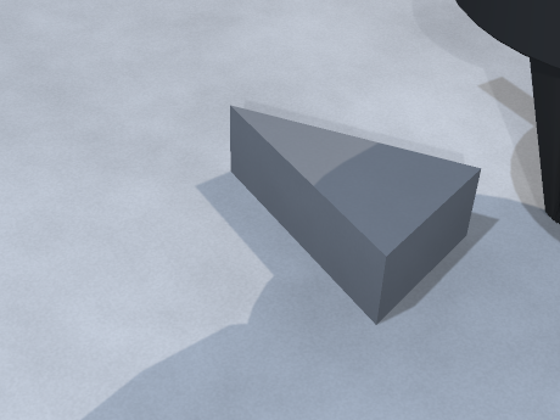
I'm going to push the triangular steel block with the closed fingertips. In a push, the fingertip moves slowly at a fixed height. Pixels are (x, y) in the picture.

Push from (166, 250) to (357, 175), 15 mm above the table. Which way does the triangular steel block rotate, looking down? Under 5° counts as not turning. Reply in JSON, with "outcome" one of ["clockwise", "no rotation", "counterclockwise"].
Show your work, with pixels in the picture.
In the picture, it goes mostly right.
The center of mass is at (357, 206). Projected to the push's height, it's at (359, 196).
The push's line passes above the center of mass.
Pushing right, above the center of mass, turns it clockwise.
Answer: {"outcome": "clockwise"}
